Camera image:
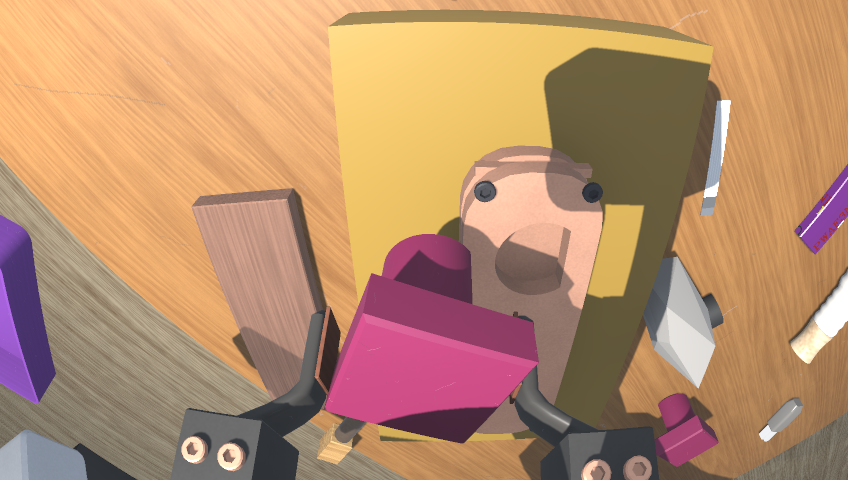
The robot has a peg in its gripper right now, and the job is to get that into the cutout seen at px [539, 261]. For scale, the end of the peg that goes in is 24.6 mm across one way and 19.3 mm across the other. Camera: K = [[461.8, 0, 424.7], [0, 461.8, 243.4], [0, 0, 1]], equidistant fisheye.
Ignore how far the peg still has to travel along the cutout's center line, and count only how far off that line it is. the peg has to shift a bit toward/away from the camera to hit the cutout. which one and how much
away, 15.5 mm
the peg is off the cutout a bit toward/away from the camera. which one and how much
toward, 15.5 mm
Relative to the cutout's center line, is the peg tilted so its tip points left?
no
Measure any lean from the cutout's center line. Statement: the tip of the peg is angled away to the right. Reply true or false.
true
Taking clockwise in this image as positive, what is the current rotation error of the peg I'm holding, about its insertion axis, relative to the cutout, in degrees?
+22°
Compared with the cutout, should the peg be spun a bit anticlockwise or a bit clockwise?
anticlockwise
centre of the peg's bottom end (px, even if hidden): (430, 269)
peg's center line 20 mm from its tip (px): (426, 324)
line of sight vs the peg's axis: 40 degrees
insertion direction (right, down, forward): [0.01, -0.57, 0.82]
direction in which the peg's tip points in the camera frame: [0.05, -0.60, 0.80]
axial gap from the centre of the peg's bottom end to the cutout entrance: 15.2 mm
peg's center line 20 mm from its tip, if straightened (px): (430, 322)
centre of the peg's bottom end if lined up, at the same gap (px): (548, 293)
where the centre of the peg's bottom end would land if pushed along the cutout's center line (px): (430, 236)
